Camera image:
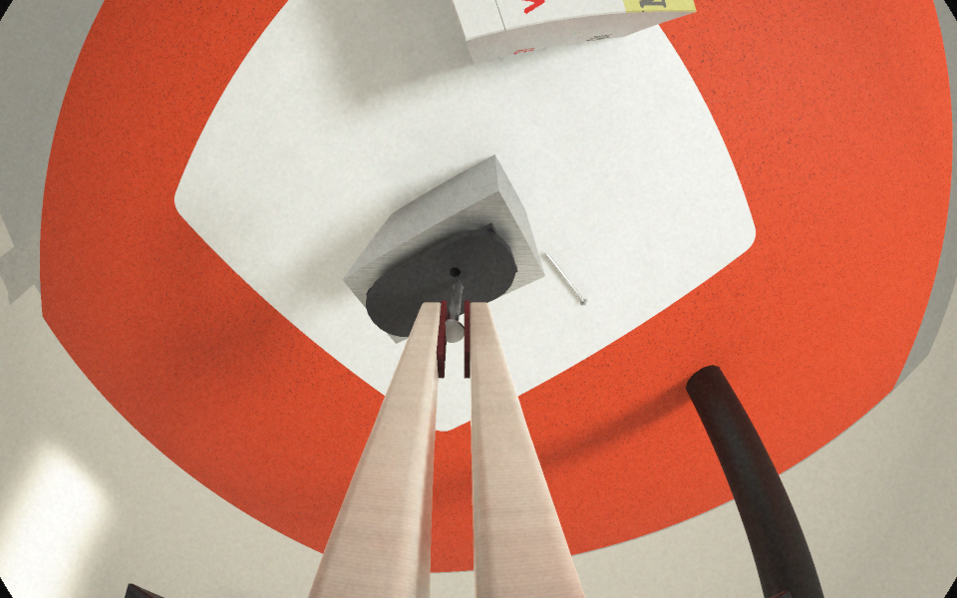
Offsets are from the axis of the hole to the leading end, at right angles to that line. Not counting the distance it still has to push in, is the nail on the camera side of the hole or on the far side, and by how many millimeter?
On the far side, 2.7 mm.

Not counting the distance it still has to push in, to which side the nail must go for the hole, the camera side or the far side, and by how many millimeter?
To the camera side, 2.7 mm.

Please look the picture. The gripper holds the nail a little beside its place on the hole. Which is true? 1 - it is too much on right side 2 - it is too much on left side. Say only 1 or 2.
1
